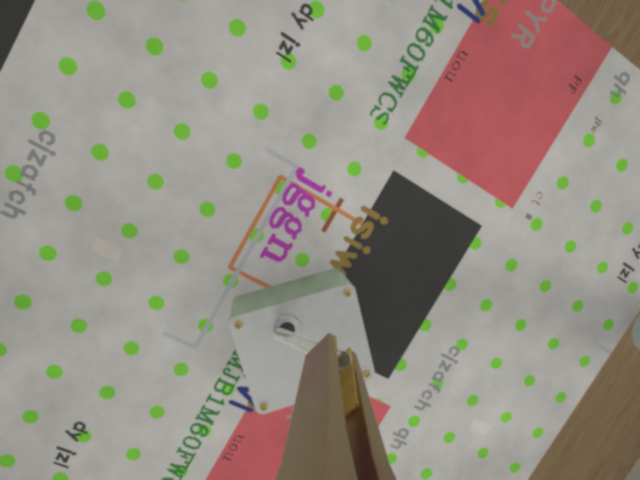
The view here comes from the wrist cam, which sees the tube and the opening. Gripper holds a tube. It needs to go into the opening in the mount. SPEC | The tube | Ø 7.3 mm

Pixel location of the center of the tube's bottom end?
(279, 333)

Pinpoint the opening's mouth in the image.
(287, 329)

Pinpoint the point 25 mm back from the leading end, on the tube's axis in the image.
(290, 338)

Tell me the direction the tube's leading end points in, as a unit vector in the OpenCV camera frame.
[-0.34, 0.11, 0.93]

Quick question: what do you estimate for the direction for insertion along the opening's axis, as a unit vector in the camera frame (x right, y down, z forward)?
[-0.16, -0.18, 0.97]

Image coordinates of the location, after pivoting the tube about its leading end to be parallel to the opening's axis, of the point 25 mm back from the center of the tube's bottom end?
(282, 352)

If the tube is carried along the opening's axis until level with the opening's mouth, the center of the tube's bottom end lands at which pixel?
(279, 332)

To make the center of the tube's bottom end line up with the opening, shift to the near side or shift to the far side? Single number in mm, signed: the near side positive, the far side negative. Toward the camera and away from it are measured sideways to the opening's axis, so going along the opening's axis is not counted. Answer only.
+0.8

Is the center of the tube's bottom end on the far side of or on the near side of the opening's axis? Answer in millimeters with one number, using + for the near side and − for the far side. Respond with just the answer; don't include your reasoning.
-0.8

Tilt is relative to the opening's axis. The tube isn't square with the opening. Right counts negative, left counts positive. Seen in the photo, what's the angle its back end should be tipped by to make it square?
13.5°

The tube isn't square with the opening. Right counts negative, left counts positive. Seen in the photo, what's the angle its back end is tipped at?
-13.5°

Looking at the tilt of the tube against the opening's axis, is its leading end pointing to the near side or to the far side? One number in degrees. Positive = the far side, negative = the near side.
+15.0
